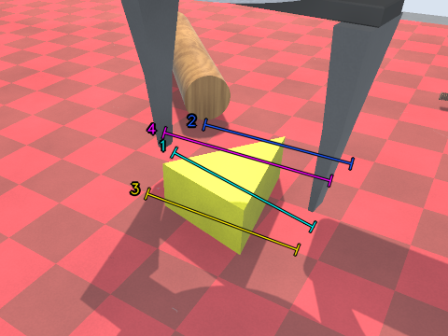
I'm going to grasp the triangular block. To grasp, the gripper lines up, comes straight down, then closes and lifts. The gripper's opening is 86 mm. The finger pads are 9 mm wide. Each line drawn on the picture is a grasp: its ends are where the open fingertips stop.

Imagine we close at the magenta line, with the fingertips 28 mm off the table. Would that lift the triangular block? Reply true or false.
false
